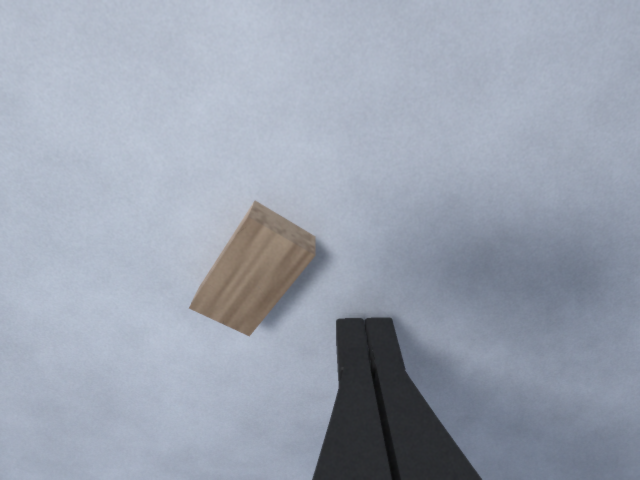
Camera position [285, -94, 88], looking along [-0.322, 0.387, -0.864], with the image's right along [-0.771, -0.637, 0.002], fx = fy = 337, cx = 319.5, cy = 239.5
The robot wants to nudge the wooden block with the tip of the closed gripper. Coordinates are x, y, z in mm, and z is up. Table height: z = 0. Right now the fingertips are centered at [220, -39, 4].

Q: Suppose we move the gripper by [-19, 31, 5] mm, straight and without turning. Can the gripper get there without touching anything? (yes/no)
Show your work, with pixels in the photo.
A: Path of the gripper's tip: [363, 329] to [344, 407]
Height above the table: 4 mm to 9 mm
Nothing is in the way.
Answer: yes

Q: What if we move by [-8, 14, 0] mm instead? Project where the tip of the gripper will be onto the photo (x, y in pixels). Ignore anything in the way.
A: [352, 361]
